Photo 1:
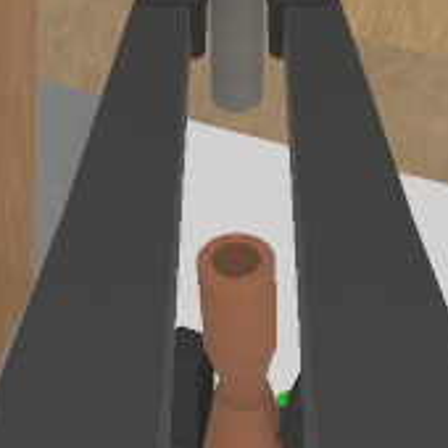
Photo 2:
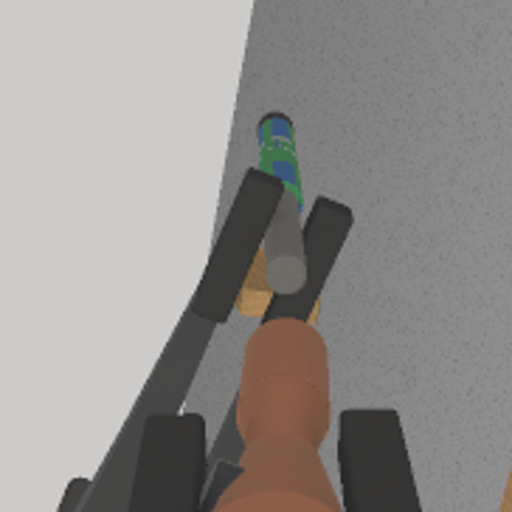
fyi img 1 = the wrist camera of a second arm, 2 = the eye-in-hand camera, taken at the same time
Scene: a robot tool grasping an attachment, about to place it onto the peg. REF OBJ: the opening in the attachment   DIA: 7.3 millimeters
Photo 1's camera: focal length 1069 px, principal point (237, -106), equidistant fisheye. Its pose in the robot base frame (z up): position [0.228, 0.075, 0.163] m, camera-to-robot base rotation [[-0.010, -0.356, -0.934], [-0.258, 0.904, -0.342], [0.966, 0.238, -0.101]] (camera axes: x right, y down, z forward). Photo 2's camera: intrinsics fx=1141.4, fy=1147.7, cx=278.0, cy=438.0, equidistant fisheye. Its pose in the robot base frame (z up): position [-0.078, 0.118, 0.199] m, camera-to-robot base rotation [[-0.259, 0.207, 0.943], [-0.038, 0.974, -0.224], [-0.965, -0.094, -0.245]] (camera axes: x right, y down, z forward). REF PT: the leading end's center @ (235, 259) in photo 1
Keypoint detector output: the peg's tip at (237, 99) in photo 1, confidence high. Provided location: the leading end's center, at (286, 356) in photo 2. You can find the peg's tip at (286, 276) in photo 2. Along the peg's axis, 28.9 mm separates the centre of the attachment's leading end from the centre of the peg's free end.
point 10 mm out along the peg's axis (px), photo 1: (237, 155)
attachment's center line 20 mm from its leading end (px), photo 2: (283, 418)
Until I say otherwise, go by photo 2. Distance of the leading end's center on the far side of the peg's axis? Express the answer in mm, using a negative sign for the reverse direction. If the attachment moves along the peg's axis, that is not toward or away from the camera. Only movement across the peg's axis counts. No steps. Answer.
2.1
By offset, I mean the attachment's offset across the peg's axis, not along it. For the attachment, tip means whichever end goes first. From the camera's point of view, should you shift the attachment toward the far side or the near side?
The near side
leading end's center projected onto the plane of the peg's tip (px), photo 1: (235, 110)
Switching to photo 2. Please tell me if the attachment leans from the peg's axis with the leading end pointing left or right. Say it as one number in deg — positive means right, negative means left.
2
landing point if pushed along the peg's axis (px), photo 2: (282, 288)
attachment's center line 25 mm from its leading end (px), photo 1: (241, 361)
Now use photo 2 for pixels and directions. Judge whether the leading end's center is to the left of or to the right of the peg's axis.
left
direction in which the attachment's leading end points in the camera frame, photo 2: [0.02, -0.44, 0.90]
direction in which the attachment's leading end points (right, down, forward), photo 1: [-0.04, -0.89, -0.46]
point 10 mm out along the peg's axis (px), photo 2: (287, 296)
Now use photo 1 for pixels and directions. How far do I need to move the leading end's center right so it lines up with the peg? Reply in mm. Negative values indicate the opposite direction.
0.2
